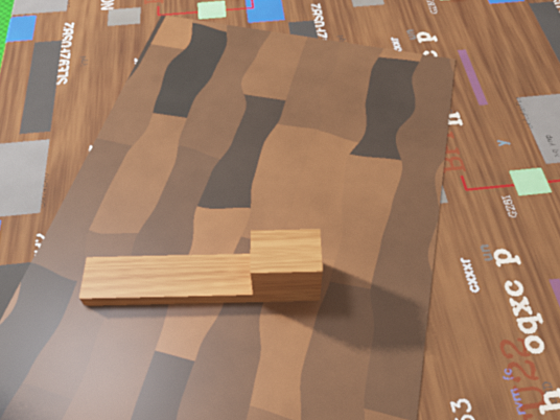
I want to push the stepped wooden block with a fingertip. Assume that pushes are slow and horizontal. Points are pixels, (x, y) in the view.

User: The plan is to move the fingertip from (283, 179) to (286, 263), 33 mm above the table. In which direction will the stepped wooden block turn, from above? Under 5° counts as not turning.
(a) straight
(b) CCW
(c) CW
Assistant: c
